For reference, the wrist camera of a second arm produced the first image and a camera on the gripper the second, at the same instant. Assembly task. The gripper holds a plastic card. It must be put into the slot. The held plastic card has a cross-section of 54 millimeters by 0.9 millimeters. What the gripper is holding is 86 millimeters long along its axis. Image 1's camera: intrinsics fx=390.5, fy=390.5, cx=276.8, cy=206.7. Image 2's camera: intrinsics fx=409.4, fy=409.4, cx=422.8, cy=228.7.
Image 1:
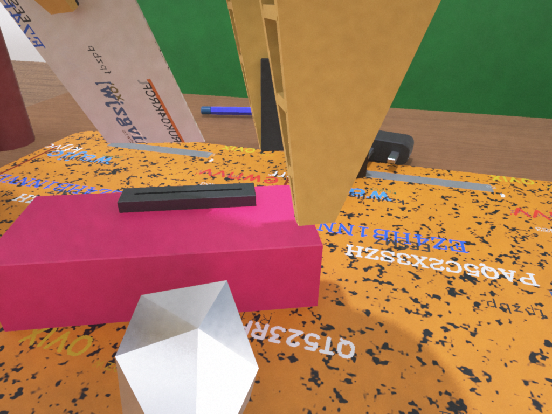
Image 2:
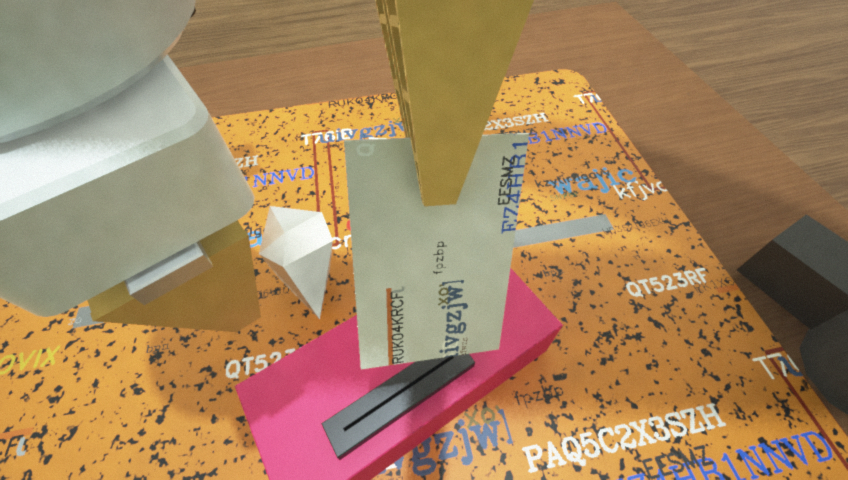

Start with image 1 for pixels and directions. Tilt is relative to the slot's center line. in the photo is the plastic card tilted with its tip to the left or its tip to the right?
right
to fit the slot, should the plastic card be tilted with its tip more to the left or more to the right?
left
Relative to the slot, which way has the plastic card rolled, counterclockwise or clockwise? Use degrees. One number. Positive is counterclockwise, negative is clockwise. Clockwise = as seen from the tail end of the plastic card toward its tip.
-21.4
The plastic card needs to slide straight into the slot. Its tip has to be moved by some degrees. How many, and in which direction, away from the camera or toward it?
18.7 degrees, toward the camera.
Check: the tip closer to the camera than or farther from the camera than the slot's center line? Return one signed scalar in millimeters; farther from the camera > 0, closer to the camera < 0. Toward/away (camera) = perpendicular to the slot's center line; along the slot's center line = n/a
4.9
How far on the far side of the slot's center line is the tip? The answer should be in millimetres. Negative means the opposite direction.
4.9
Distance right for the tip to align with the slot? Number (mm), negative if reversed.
13.4
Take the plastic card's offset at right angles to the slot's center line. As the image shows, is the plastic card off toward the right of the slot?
No
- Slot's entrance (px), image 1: (188, 191)
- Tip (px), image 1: (154, 142)
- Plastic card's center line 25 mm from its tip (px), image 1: (128, 101)
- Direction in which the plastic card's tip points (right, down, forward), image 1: [0.21, 0.59, 0.78]
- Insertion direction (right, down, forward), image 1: [-0.01, 0.87, 0.50]
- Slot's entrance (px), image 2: (401, 391)
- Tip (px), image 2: (431, 358)
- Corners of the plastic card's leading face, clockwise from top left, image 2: (364, 367), (494, 348), (495, 350), (364, 369)
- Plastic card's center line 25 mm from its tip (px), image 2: (433, 306)
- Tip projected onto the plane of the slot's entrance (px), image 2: (431, 378)
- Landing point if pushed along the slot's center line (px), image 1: (161, 190)
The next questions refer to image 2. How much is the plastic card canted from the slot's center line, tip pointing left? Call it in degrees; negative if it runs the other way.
5.1
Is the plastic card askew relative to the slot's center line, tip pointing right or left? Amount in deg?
5.1° left
